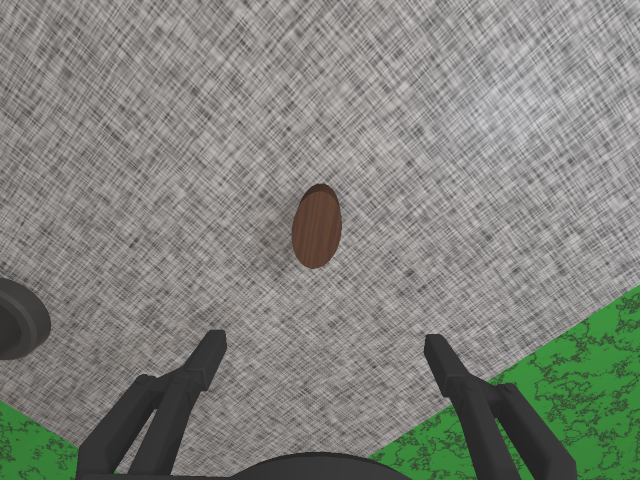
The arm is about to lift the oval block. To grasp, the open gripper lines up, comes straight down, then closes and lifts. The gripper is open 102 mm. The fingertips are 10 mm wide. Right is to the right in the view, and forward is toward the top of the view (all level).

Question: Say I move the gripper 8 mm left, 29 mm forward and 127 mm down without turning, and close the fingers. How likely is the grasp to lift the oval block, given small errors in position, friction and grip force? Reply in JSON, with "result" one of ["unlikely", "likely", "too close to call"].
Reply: {"result": "likely"}

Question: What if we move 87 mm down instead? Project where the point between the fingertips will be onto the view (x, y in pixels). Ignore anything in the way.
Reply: (325, 270)

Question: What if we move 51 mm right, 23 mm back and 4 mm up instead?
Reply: (421, 383)
